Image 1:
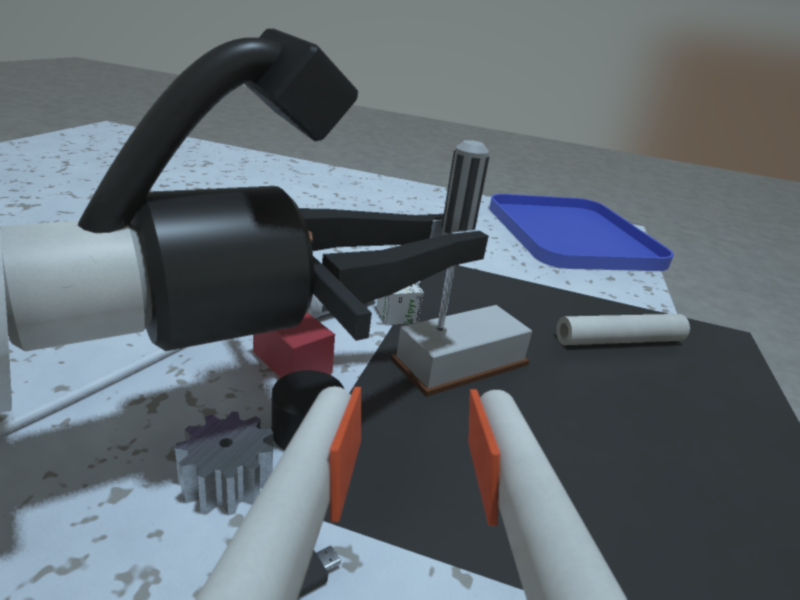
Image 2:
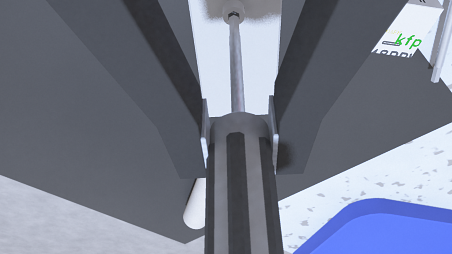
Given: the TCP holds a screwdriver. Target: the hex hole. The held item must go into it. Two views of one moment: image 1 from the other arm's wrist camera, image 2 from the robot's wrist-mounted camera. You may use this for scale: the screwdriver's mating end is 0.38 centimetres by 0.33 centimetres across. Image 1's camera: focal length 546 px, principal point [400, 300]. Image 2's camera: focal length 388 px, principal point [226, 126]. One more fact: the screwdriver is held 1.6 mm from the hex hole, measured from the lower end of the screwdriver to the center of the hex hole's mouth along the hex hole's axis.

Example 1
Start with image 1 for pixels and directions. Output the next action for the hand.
It's lined up and straight, so slide it straight in.
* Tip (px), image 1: [440, 326]
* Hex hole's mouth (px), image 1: [440, 329]
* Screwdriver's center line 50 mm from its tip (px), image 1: [455, 243]
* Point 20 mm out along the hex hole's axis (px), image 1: [445, 297]
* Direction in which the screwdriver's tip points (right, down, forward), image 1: [-0.12, 0.87, 0.47]
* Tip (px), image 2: [233, 19]
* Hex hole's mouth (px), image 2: [233, 16]
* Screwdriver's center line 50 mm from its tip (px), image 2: [239, 130]
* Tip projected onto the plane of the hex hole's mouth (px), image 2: [233, 16]
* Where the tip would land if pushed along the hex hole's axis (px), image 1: [440, 329]
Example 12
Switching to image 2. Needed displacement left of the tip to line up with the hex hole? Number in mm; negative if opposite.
0
